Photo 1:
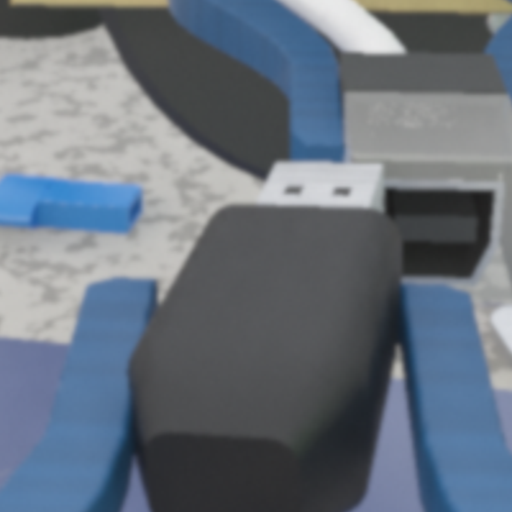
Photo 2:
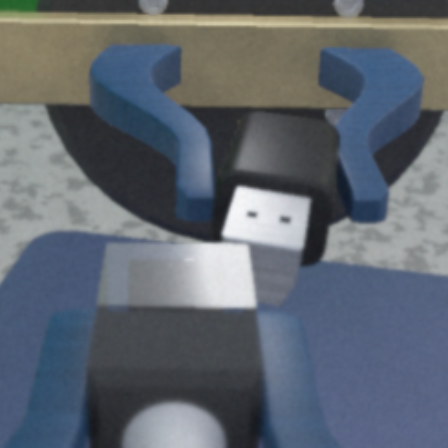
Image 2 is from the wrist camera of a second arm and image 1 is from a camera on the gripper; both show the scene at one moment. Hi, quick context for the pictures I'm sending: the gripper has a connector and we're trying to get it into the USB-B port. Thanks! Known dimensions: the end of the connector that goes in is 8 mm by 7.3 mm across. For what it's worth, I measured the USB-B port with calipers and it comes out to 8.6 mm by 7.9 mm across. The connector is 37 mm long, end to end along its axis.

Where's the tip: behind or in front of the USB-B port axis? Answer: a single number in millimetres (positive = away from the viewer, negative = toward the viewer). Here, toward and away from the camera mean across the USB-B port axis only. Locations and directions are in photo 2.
-1.9
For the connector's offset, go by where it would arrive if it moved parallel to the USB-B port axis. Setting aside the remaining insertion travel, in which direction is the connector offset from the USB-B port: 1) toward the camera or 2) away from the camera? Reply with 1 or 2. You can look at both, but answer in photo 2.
1
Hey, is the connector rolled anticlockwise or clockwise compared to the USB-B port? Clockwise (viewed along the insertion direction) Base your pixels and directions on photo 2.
Anticlockwise
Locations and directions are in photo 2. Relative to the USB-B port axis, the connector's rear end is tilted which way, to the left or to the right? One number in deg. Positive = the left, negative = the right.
-10.3
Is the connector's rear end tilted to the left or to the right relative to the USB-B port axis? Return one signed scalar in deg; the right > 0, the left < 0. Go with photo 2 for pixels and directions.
10.3
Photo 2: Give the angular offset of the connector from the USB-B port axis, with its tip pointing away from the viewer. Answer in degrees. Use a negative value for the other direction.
1.8
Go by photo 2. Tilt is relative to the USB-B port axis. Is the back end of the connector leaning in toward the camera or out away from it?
toward
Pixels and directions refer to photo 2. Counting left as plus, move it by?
8.5 mm
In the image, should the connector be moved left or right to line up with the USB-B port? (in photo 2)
Left
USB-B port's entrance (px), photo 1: (436, 233)
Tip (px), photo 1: (331, 206)
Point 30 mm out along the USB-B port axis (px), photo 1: (486, 475)
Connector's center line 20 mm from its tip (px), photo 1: (283, 331)
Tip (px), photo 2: (258, 273)
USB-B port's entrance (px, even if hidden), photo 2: (176, 299)
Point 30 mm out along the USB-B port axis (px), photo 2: (177, 188)
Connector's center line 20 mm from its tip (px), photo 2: (276, 191)
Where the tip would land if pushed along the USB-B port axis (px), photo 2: (258, 278)
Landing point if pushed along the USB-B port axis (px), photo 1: (331, 200)
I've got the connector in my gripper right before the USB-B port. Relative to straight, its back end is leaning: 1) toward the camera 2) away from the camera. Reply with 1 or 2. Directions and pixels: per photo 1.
1
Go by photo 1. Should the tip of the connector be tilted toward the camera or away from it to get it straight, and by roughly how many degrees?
Toward the camera, 4.4°
